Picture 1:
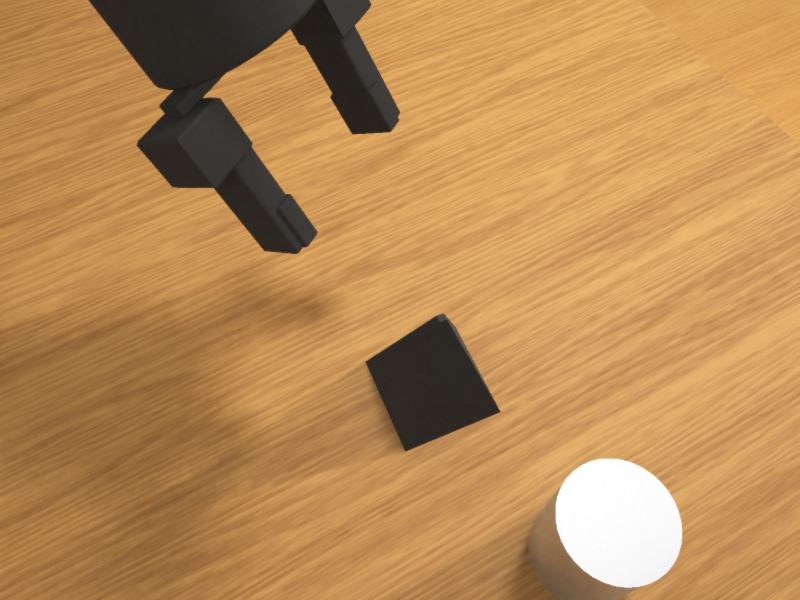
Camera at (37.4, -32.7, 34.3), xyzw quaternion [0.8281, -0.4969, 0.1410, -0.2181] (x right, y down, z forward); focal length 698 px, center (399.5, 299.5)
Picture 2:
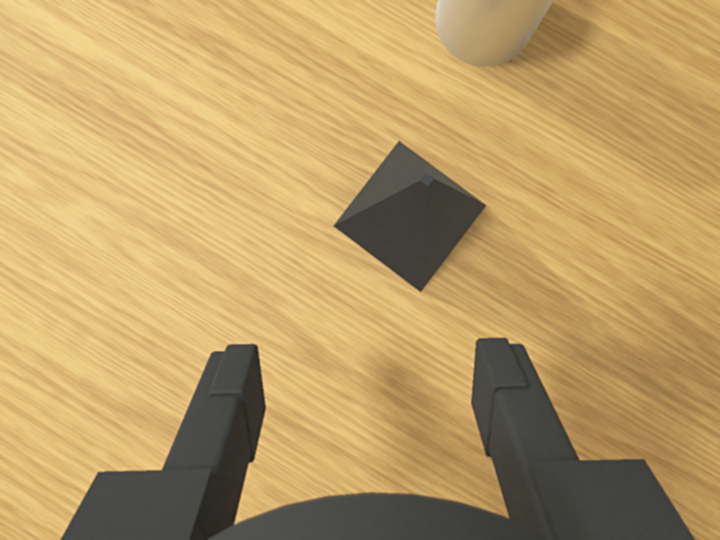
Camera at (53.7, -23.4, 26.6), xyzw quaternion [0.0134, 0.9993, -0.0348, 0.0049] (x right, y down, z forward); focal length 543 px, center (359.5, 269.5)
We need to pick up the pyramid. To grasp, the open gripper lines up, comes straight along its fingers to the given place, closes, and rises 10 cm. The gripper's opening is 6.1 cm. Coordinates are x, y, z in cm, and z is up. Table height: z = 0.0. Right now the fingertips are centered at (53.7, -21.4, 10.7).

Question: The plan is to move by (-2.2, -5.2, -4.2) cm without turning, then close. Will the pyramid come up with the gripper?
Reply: No.
